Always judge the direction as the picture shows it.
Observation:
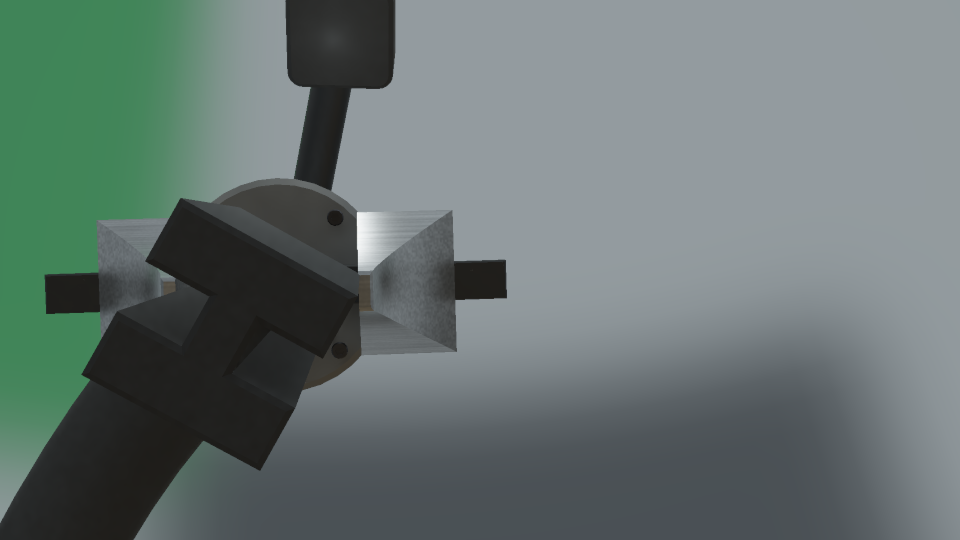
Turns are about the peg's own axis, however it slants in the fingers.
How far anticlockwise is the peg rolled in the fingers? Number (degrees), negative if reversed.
-31.0

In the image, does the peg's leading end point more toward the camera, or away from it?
toward

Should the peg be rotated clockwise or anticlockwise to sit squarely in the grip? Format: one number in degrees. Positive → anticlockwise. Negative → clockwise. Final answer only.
31.0
